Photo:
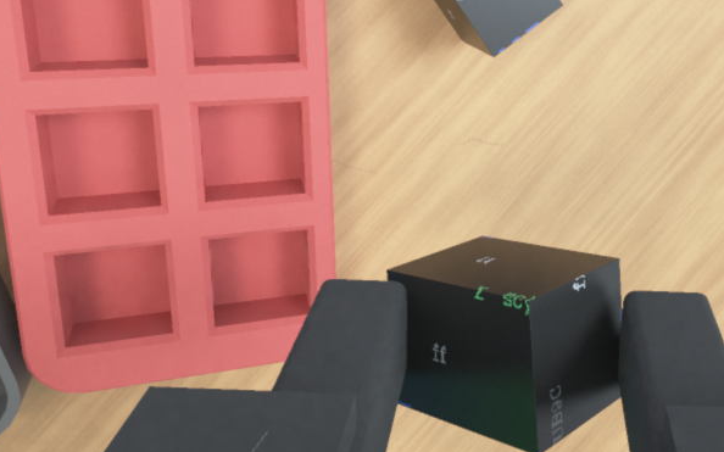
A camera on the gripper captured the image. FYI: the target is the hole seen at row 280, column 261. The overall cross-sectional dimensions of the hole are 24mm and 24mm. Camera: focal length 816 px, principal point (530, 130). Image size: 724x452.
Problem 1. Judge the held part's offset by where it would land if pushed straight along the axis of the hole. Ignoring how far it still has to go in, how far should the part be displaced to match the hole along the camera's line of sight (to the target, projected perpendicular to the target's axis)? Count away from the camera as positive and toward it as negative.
+19.2 mm

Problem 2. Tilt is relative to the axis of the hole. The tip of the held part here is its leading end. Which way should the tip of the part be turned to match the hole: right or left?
Right

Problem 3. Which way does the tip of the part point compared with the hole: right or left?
Left

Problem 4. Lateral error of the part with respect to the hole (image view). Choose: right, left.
Right
